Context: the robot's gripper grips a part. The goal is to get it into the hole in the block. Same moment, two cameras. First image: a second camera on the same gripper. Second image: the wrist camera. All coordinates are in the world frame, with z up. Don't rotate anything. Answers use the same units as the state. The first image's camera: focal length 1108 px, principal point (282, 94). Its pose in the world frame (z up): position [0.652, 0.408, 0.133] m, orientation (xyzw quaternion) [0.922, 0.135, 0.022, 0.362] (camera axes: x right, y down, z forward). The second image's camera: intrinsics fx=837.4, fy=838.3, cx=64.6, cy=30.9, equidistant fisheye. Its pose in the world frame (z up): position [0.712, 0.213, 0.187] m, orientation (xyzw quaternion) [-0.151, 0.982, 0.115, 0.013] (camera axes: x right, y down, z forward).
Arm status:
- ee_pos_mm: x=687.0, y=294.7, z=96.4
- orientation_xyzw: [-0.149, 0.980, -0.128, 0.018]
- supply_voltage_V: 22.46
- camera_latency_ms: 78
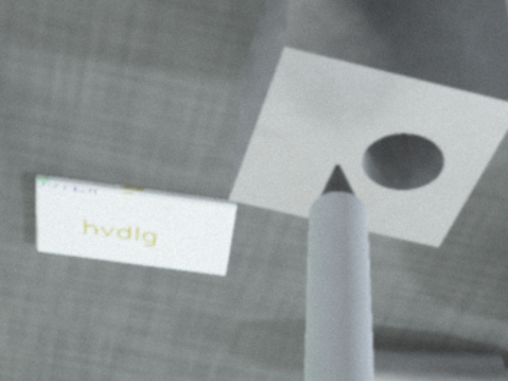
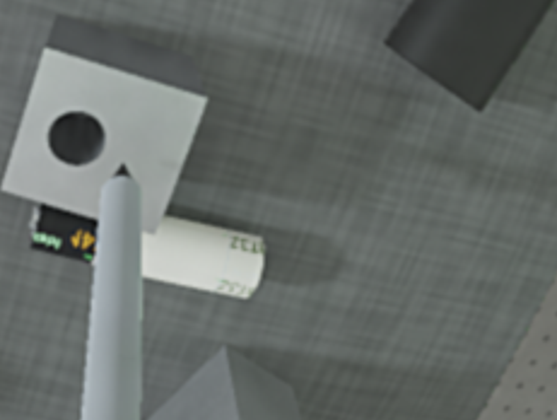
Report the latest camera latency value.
78 ms
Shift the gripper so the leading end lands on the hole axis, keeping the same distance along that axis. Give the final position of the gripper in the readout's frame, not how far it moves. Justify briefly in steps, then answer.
Now at x=687.0, y=294.7, z=96.4
Move by x=11.8, y=-0.9, z=0.0
x: 687.0 + 11.8 = 698.8
y: 294.7 - 0.9 = 293.8
z: 96.4 + 0.0 = 96.4
So: x=698.8, y=293.8, z=96.4
